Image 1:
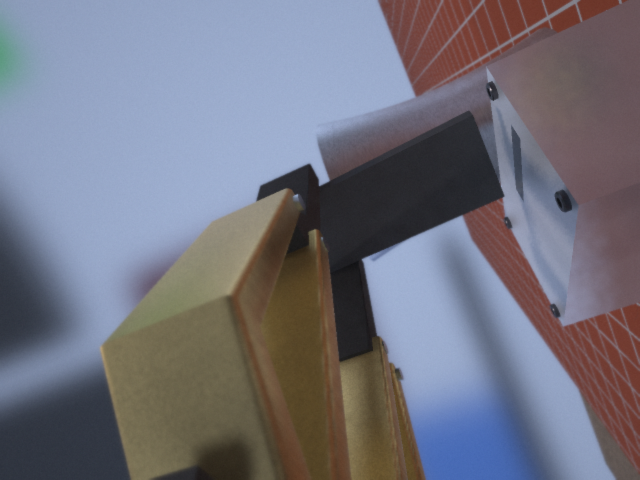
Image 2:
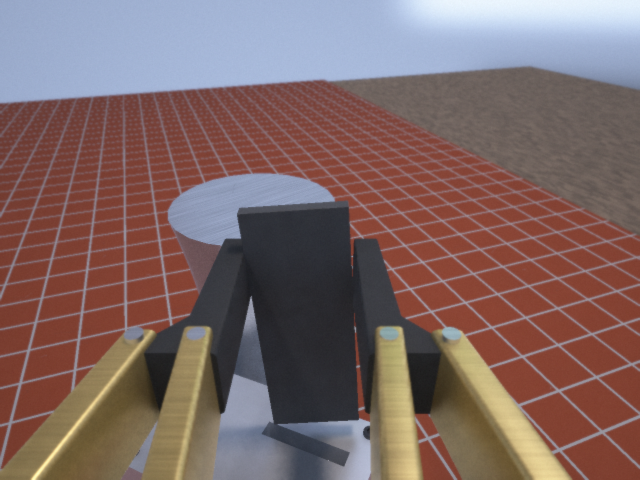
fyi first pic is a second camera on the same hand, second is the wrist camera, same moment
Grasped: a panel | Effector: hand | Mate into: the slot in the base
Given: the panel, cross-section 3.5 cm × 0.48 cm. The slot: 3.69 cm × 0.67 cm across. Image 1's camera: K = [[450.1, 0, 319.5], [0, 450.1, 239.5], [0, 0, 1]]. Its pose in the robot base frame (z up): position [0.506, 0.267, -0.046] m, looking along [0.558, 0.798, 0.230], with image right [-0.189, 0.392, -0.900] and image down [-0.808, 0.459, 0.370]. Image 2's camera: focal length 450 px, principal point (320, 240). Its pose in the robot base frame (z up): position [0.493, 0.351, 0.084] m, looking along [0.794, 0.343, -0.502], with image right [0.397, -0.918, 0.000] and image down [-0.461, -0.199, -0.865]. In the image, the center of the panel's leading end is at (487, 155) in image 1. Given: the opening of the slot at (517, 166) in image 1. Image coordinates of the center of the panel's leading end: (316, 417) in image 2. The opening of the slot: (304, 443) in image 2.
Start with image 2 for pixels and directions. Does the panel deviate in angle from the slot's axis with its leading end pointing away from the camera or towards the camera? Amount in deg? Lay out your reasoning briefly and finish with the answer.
If it were straight, the panel would be seen about 38° from end-on
It's seen about 40° from end-on
Its back end leans 40 - 38 = 2° away from the camera, so its leading end points towards the camera
Answer: Towards, 2°

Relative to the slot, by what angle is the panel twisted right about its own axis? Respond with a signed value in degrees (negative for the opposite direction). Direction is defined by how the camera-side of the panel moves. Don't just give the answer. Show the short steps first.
Across its leading end, its midline runs from (274, 419) to (358, 415)
Matched to the slot, that would run from (279, 406) to (356, 430)
So it's rolled about 23° right
Answer: 23

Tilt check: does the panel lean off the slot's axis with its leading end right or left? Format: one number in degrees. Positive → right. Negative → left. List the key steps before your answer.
Leading end at (316, 417)
50 mm back along its center line: (305, 322)
If it were straight, that would be at (315, 325)
The difference has a component of 10.0 px left
At about 2.77 px/mm, that's 10.0 / 2.77 = 3.6 mm
Its back end leans asin(3.6 / 50) = 4° that way, so its leading end points right
Answer: 4

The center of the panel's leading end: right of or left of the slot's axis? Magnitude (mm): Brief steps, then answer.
Leading end at (316, 417), slot at (304, 443)
Gap along the axis ≈ 6.9 mm
Pushed straight in, it lands at (316, 428)
Its miss has a component of 11.9 px right
Scale that way ≈ 2.4 px/mm
Offset = 11.9 / 2.4 = 5.0 mm
Answer: Right, 5.0 mm

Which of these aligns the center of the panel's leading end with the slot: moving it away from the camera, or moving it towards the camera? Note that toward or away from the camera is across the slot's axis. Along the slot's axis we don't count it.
Towards

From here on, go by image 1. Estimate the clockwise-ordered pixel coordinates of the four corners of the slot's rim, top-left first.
(510, 123), (520, 138), (523, 202), (516, 189)

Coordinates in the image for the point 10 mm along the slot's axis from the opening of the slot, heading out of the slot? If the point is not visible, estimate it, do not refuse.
(488, 178)

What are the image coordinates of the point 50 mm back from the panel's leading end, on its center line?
(360, 215)

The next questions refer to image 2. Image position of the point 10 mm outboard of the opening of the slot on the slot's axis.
(304, 427)

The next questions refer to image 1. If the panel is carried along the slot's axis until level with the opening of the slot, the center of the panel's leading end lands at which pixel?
(507, 146)
